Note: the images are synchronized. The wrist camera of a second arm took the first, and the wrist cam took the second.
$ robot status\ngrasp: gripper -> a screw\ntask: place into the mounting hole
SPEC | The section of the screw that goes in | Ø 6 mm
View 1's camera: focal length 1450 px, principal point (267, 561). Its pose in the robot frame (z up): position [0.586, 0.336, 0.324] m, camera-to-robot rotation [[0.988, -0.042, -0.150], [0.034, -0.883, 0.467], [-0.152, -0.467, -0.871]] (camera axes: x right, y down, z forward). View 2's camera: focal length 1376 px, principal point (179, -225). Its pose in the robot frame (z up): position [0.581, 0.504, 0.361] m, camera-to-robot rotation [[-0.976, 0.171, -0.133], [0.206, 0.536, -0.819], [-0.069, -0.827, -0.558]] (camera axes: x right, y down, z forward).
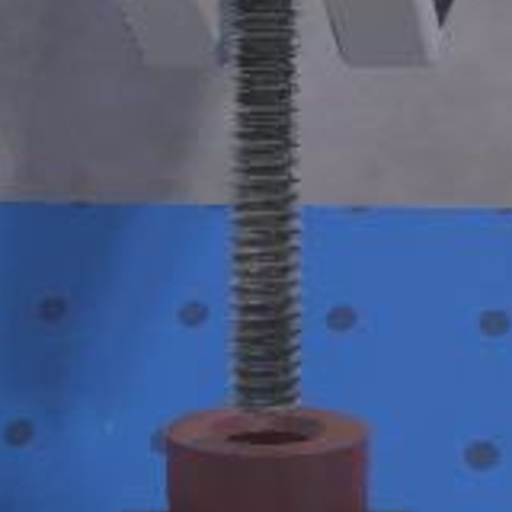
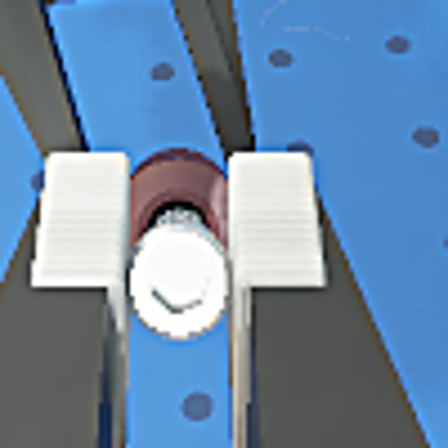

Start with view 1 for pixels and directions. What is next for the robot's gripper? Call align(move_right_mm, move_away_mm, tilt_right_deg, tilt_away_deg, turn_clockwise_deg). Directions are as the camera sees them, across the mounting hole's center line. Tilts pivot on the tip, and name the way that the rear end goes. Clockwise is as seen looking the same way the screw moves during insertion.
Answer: align(0.1, 0.0, 0, 0, 0)
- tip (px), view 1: (265, 406)
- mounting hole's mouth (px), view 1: (267, 428)
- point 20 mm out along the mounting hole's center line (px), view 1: (267, 175)
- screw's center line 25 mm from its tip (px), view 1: (265, 80)
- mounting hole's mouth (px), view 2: (177, 233)
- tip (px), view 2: (179, 234)
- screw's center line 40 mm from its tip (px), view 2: (179, 277)
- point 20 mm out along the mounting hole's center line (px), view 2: (177, 251)
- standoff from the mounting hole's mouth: 1.9 mm
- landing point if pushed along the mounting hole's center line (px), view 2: (179, 233)
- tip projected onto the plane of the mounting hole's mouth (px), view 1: (265, 428)
